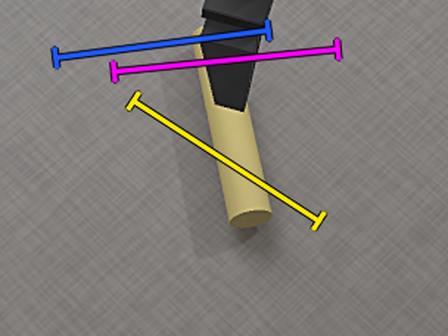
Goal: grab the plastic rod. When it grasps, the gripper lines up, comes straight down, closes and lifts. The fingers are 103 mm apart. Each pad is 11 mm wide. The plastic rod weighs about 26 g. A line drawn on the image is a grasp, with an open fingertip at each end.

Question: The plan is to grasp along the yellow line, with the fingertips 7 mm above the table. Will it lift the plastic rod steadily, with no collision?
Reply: Yes.
